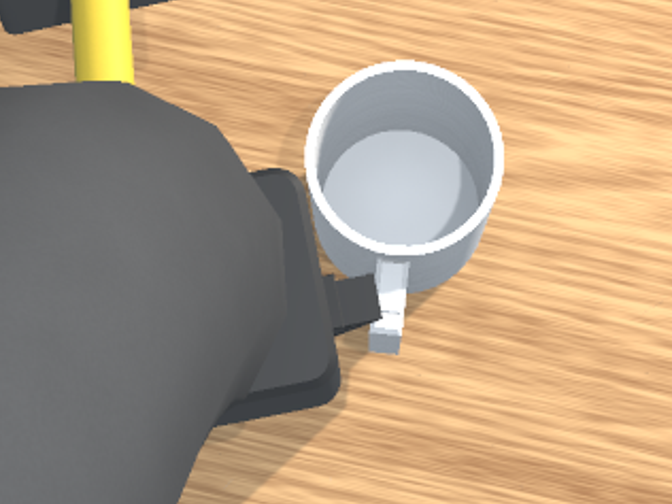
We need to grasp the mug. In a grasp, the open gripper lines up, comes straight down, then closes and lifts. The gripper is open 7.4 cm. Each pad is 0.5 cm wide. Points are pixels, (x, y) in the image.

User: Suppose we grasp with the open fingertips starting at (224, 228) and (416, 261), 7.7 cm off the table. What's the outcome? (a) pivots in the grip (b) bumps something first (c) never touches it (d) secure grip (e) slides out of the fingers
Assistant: b
